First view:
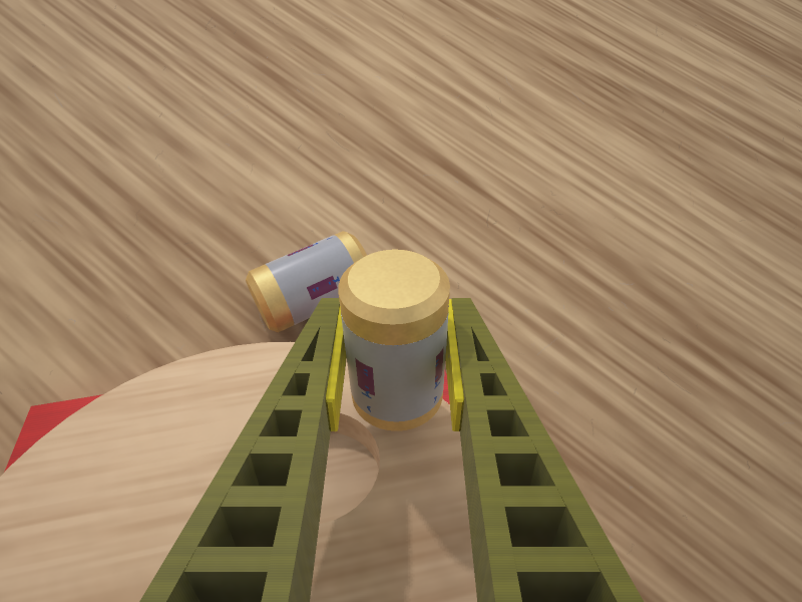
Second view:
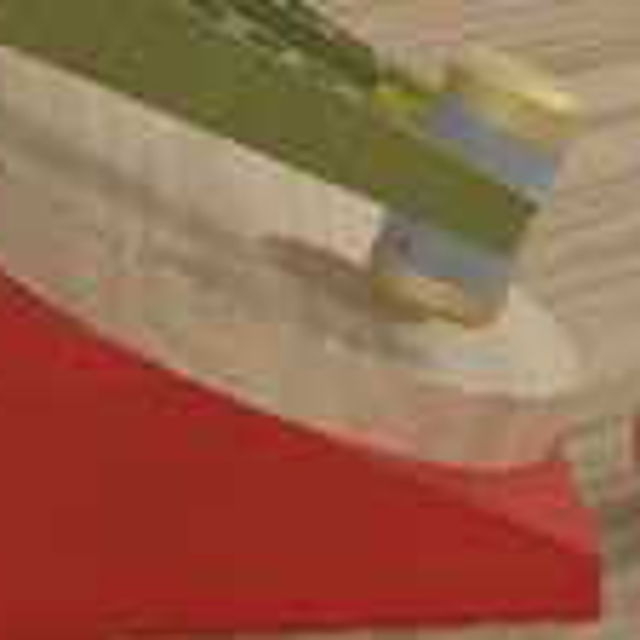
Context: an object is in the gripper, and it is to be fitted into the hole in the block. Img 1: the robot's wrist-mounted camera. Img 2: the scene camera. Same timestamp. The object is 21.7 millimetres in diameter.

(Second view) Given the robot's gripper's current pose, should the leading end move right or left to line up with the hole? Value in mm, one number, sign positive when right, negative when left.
-12.8
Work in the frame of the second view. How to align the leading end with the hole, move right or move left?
Left
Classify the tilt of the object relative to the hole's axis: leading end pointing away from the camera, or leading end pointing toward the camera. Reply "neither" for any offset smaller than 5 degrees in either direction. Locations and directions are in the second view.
neither
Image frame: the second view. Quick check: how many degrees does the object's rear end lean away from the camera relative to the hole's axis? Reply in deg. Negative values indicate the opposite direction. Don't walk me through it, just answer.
1
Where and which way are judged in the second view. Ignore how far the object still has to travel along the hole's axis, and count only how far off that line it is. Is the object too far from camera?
No
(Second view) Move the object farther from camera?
Yes
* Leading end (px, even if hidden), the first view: (397, 397)
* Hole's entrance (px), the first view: (315, 462)
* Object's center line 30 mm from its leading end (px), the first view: (394, 305)
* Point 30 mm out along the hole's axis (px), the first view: (298, 372)
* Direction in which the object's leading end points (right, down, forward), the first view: [0.01, 0.74, 0.67]
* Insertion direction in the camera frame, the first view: [0.00, 0.77, 0.63]
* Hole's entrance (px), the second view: (343, 280)
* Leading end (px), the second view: (426, 302)
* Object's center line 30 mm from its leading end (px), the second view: (504, 116)
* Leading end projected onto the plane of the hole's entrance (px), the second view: (406, 344)
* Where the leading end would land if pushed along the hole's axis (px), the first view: (397, 415)
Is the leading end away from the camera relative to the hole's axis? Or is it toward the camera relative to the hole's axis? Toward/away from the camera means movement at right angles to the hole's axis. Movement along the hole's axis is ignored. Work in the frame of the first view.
Away
